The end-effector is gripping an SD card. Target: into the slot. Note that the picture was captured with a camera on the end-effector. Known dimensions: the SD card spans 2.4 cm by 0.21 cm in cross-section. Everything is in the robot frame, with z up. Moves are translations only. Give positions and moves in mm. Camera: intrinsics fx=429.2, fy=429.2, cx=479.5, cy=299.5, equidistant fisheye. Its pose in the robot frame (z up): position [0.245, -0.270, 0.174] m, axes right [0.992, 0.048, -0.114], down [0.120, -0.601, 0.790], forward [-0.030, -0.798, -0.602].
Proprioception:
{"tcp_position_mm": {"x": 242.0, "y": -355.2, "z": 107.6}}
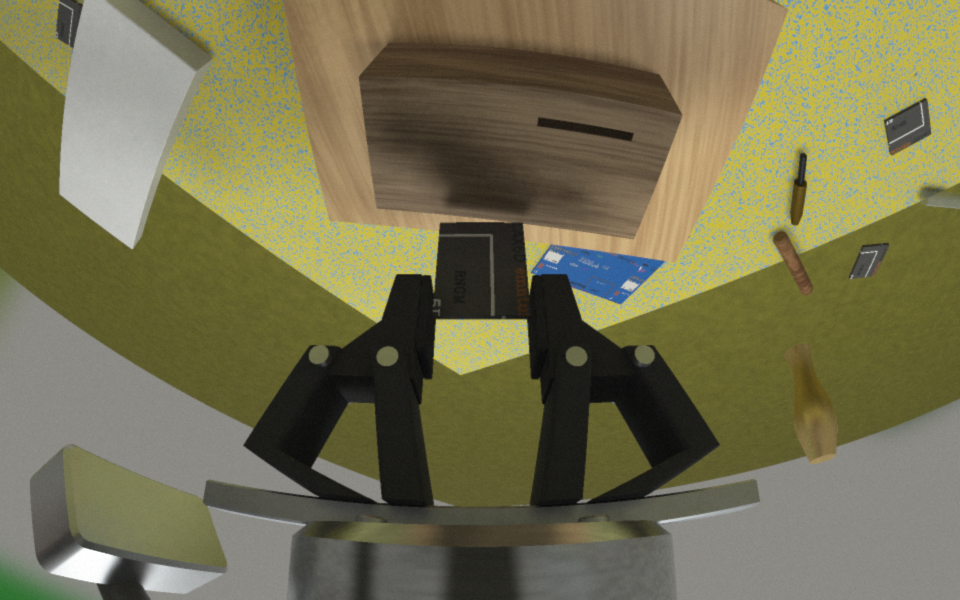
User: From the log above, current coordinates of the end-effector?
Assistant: {"x": 242.0, "y": -355.2, "z": 107.6}
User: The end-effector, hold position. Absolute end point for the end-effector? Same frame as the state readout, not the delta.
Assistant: {"x": 242.0, "y": -355.2, "z": 107.6}
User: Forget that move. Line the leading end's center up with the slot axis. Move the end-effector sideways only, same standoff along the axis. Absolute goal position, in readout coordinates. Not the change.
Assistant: {"x": 266.1, "y": -322.1, "z": 107.6}
